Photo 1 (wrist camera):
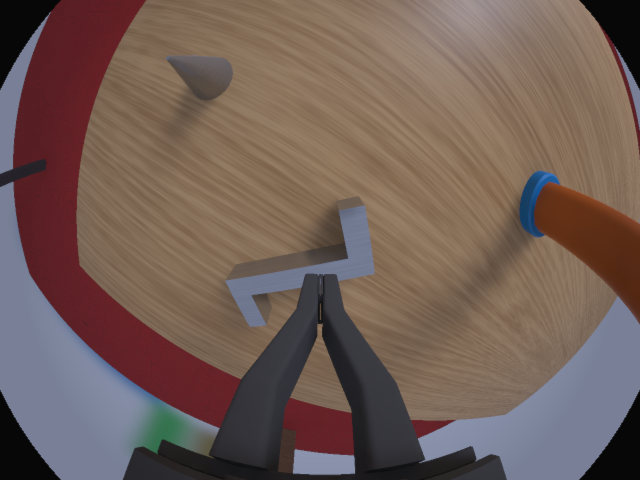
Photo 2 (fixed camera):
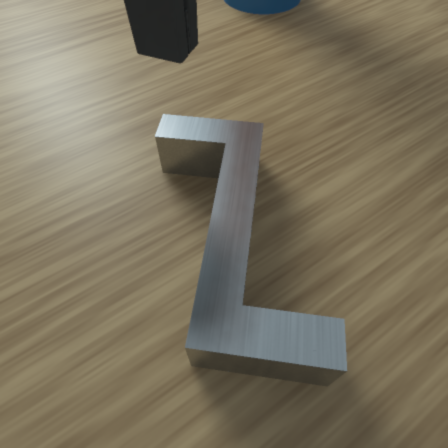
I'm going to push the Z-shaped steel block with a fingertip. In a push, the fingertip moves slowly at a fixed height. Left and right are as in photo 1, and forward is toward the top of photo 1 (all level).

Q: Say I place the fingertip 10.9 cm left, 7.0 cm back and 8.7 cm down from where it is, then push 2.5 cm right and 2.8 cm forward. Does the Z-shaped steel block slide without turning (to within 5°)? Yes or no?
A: No
